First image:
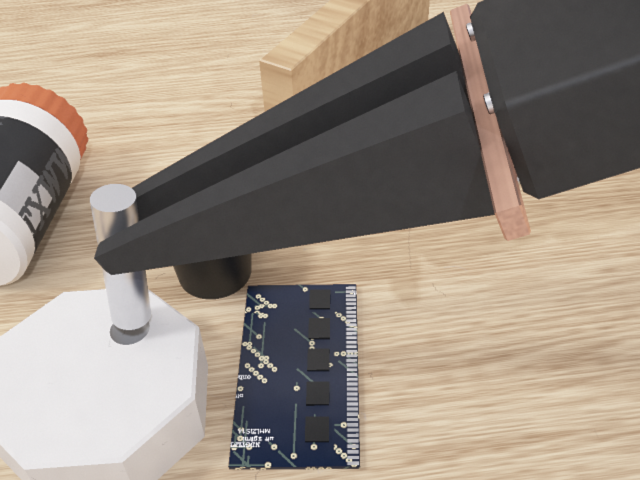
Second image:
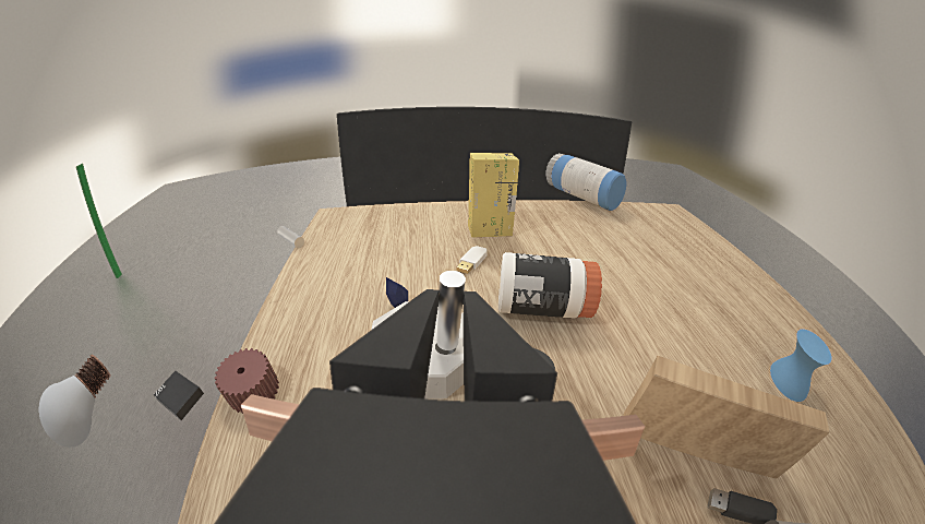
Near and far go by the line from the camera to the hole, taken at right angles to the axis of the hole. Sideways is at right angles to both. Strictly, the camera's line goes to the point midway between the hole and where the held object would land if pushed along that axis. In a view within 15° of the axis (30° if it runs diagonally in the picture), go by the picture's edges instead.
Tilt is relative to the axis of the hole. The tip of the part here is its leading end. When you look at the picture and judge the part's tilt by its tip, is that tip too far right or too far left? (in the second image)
The tip is too far left.

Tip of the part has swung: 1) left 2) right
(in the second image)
1

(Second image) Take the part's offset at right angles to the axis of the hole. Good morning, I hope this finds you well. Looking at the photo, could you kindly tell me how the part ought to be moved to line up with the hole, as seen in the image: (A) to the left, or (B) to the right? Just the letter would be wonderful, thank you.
A

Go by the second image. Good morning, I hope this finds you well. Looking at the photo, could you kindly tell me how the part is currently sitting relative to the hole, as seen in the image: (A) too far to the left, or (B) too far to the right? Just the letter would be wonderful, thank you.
B

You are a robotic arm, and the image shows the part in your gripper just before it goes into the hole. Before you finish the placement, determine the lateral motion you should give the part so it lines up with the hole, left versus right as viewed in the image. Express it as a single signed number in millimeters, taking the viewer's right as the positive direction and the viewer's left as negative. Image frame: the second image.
-1.1 mm

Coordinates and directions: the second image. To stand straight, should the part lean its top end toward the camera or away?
away

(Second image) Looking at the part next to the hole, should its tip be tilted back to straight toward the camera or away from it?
Its tip should be tilted back toward the camera.

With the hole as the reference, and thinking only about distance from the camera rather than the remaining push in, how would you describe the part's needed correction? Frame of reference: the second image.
Further from the camera

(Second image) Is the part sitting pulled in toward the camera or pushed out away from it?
Pulled in toward the camera, 1.6 mm.

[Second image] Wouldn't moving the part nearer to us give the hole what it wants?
No
